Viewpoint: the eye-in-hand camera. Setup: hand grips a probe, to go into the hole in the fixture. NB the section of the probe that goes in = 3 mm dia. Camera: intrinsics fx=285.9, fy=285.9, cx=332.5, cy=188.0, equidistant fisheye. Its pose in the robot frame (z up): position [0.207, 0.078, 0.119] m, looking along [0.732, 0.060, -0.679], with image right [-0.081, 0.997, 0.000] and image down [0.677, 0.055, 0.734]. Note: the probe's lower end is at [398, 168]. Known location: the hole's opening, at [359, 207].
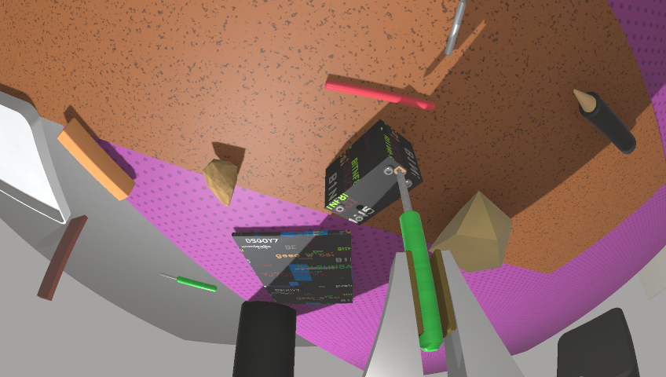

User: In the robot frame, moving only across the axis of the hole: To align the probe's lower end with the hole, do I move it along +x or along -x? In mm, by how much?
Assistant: 34.1 mm +x
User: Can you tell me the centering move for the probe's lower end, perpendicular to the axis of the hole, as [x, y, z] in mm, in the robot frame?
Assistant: [34.1, -10.7, 0.0]
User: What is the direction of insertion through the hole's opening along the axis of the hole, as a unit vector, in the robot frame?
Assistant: [0.00, 0.00, -1.00]
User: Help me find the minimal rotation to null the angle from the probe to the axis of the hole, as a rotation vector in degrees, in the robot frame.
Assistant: [0, 0, 0]
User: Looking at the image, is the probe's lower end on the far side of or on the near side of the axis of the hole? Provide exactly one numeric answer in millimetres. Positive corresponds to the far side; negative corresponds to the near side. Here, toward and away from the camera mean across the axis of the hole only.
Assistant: -29.6
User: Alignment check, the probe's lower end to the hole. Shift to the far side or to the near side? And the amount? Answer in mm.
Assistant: 29.6 mm to the far side
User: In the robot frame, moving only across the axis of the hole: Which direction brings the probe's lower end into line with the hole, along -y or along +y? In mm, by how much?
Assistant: 10.7 mm -y
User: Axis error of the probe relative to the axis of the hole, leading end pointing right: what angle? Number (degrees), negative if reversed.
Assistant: 0.0
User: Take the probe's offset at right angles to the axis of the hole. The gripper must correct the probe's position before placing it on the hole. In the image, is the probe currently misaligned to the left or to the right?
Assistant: To the right
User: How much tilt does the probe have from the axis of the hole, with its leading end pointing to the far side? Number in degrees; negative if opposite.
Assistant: 0.0
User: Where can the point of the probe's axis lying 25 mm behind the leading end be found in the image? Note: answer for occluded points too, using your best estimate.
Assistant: [409, 217]
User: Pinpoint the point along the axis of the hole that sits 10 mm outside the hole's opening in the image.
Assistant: [361, 223]
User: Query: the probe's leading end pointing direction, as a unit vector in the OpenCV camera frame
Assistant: [0.00, -0.73, 0.68]
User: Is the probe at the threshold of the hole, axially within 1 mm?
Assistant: No
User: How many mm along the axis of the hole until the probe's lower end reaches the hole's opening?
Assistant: 6.4 mm
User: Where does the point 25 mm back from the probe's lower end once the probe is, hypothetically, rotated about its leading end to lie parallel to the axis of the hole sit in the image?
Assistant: [409, 217]
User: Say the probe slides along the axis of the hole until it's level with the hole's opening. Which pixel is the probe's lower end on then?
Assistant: [396, 158]
